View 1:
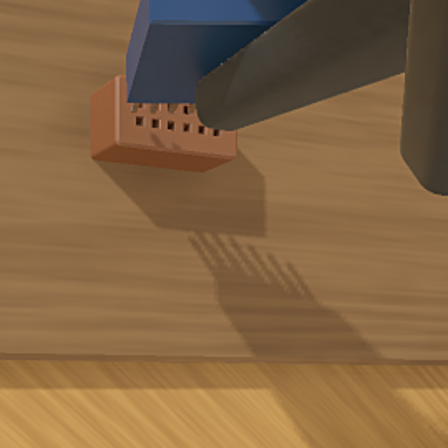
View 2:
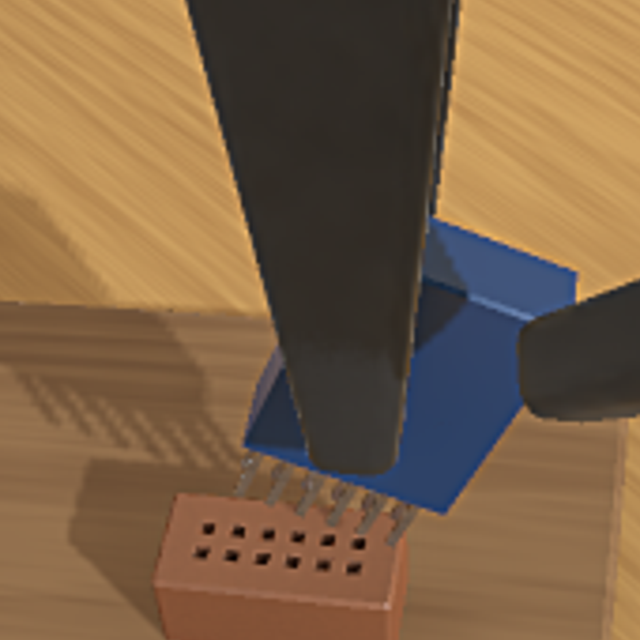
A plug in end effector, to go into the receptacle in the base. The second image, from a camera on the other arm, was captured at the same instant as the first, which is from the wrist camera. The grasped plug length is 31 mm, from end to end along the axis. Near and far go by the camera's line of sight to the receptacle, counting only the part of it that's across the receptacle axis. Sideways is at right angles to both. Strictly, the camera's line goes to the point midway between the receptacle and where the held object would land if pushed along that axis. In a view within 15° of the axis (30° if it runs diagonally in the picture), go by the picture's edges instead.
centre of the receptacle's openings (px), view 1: (179, 117)
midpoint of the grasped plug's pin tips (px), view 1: (180, 101)
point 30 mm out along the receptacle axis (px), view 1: (320, 40)
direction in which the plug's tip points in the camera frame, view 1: [-0.03, 0.01, 1.00]
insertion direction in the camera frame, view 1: [-0.40, 0.00, 0.92]
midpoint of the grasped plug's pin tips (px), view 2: (317, 504)
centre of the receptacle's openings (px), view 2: (279, 546)
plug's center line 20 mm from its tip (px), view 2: (406, 356)
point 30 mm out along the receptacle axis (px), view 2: (247, 290)
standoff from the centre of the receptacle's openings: 0.006 m
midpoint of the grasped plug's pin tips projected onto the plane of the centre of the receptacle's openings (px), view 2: (322, 551)
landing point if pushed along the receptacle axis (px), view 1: (157, 114)
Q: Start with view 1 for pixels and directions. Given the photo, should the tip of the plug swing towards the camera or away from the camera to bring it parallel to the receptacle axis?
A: towards
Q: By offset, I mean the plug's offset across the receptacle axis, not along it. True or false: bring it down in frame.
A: True
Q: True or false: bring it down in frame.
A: True
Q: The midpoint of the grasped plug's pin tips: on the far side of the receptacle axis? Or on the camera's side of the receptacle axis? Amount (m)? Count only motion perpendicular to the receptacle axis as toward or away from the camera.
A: 0.003 m to the camera's side
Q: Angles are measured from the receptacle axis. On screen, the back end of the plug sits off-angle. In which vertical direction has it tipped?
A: Up
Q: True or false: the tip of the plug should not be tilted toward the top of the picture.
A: False
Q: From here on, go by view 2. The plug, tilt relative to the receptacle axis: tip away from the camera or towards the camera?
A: away
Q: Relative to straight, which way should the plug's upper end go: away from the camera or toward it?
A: Its upper end should go away from the camera.
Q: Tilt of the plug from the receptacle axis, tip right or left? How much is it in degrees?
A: 21° left
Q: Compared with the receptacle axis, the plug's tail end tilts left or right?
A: right
